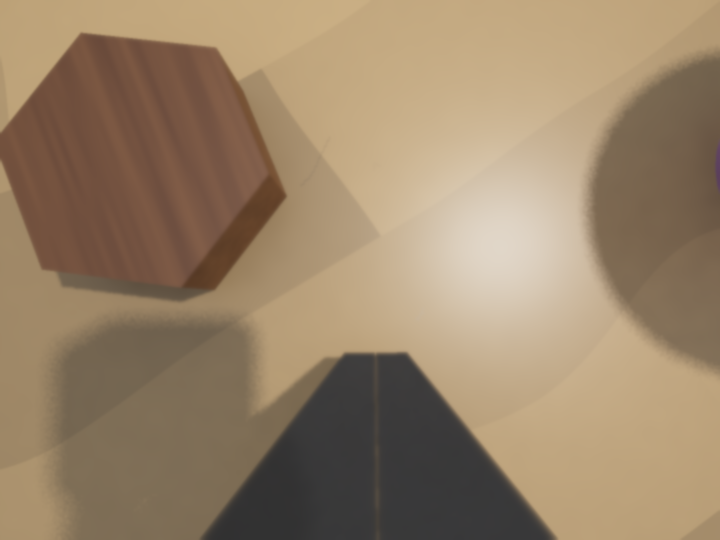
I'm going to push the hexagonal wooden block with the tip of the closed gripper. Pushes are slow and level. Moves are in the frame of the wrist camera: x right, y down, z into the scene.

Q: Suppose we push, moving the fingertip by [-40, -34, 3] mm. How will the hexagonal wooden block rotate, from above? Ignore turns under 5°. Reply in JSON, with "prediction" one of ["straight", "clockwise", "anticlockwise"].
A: {"prediction": "straight"}
